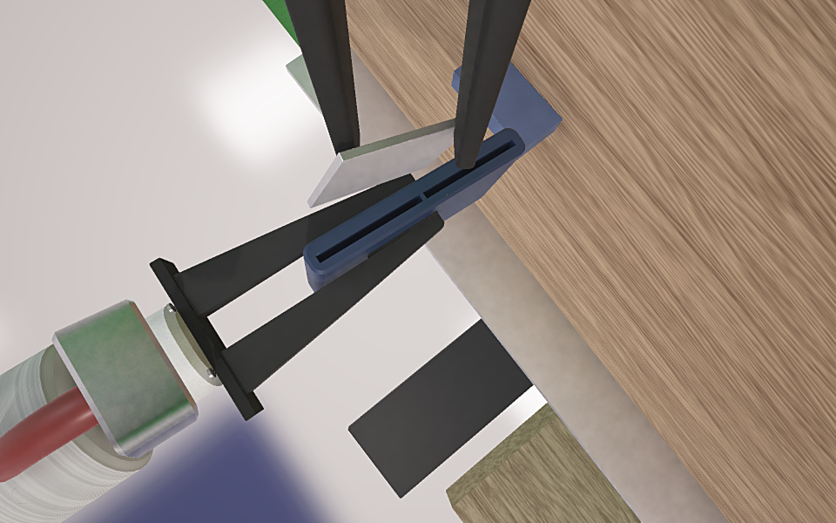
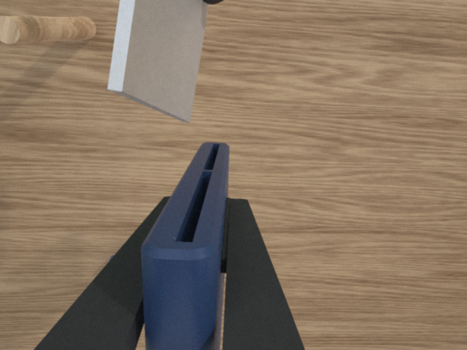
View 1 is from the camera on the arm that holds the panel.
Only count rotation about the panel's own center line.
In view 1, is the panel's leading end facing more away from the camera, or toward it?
Away
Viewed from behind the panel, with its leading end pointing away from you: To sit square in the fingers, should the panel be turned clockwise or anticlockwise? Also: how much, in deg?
Clockwise, 27°
